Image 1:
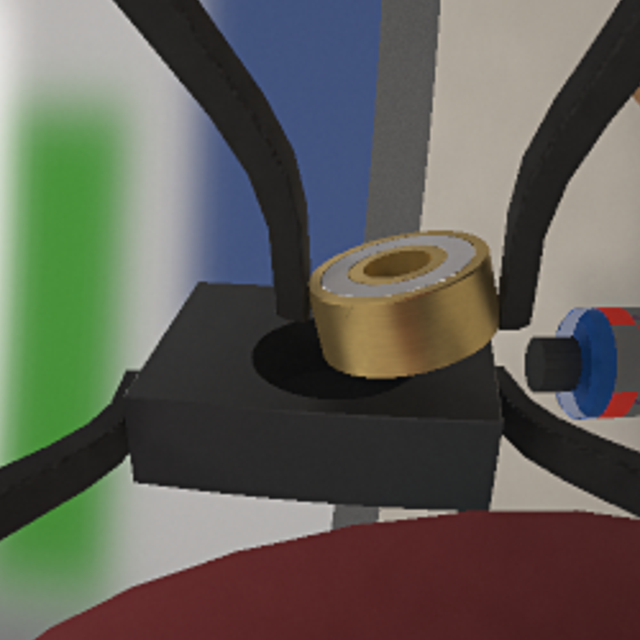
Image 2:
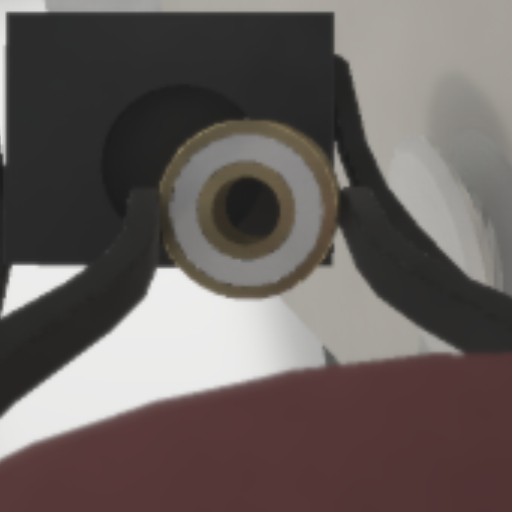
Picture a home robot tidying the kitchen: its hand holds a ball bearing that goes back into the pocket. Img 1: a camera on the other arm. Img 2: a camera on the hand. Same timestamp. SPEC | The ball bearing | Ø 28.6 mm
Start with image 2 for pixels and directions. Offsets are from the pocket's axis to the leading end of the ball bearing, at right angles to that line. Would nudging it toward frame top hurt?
No
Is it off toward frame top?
No
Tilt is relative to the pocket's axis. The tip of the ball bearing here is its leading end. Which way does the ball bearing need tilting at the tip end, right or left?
Left
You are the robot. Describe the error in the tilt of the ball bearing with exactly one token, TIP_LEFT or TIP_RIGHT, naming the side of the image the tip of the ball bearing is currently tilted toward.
TIP_RIGHT
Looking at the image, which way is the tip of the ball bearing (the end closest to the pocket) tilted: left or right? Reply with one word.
right
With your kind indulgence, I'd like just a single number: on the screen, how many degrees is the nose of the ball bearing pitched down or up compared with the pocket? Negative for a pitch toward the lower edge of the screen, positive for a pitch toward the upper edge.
-2°
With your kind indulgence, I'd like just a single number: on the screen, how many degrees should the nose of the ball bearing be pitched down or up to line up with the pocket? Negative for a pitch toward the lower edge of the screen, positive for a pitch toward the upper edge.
+2°
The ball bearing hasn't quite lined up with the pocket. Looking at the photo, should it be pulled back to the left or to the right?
It should be pulled back to the left.
